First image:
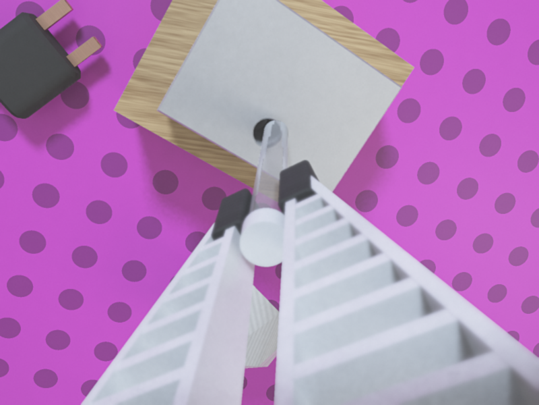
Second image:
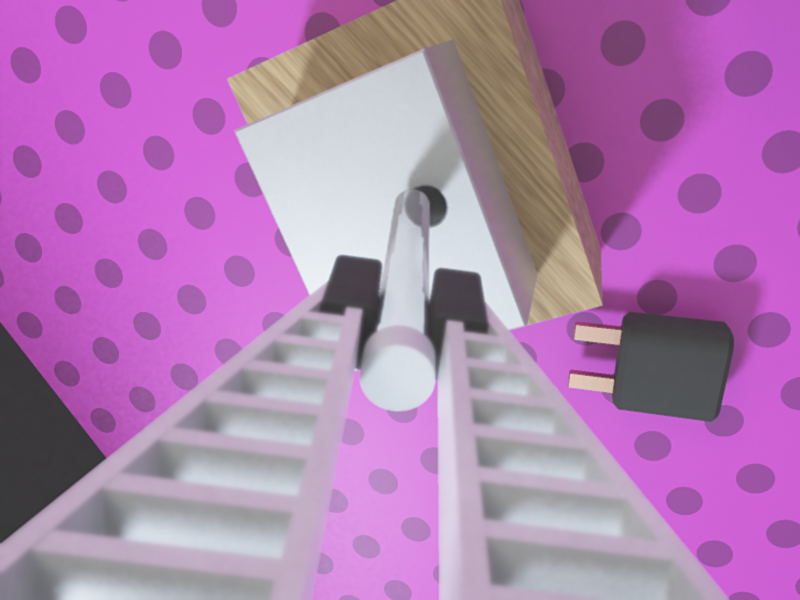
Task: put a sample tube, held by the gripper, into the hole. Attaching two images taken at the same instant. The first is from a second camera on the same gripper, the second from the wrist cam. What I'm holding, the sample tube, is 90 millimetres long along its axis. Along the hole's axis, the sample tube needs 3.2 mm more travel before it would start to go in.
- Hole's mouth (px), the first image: [267, 133]
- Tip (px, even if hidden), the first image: [276, 131]
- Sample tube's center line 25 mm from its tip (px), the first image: [274, 152]
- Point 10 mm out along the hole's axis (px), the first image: [270, 137]
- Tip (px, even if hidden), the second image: [411, 205]
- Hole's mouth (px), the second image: [426, 206]
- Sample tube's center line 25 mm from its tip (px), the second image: [409, 237]
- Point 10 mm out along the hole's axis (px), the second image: [417, 216]
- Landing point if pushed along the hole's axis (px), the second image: [414, 202]
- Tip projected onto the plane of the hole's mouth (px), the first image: [274, 130]
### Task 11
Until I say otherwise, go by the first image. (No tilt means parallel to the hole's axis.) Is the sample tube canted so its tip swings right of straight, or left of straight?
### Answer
Right
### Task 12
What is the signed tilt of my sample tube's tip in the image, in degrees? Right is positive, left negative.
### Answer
10°
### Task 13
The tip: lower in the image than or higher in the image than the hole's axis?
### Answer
Higher
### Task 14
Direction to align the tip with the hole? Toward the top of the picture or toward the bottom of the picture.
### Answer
Down
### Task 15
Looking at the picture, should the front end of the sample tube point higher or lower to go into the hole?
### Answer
lower
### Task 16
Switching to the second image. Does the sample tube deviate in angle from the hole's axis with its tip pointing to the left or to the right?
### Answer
Left
